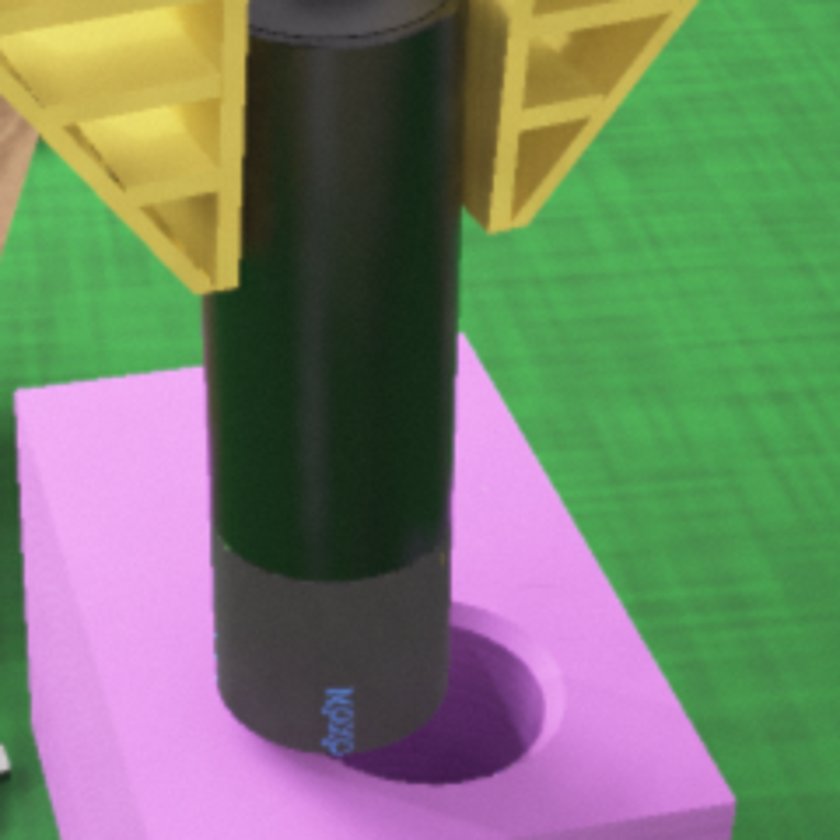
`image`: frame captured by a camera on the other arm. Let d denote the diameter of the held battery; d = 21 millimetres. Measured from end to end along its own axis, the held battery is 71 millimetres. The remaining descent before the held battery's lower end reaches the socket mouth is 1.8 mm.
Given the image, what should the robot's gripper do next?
Move the held battery 8 mm to the right and 1 mm further from the camera. Then push it straight in.

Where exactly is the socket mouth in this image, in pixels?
[422, 686]

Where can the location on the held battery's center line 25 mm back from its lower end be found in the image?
[330, 455]

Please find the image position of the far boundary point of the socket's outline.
[424, 608]

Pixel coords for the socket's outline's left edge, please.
[298, 679]

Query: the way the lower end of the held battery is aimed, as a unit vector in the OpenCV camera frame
[0.04, 0.83, 0.56]

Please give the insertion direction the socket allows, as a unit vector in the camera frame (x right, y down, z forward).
[0.01, 0.85, 0.53]

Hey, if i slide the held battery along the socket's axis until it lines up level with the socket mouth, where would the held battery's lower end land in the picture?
[330, 691]
